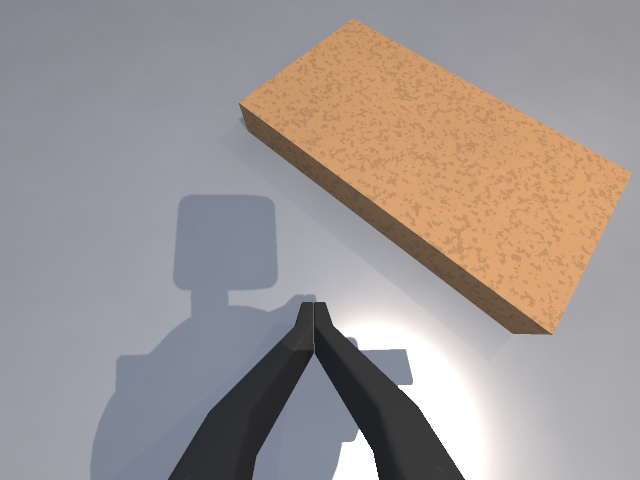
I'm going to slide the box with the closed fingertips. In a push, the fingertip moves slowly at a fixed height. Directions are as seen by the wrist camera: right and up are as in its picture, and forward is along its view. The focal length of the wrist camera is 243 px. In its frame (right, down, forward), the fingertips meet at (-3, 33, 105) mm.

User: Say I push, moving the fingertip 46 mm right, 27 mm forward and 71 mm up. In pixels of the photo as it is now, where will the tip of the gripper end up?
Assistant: (400, 169)

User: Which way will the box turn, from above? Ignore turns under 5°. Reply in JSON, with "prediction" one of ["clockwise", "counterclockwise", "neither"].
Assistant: {"prediction": "neither"}

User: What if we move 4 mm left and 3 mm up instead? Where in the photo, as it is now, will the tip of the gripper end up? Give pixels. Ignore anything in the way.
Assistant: (304, 308)

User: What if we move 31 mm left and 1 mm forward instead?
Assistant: (243, 315)

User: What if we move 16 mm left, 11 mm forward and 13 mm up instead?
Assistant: (280, 282)
